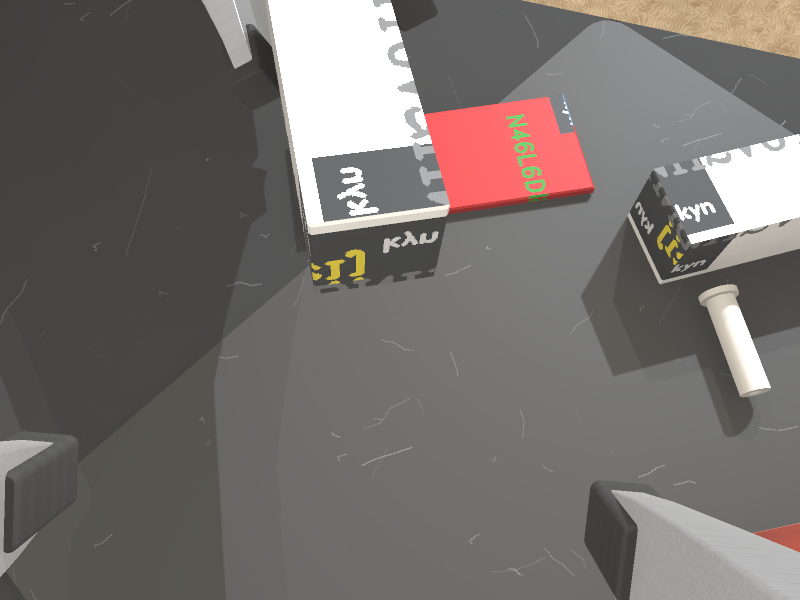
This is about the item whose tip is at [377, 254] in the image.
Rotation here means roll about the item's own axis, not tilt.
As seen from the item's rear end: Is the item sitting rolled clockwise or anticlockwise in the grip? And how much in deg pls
Anticlockwise, 26°
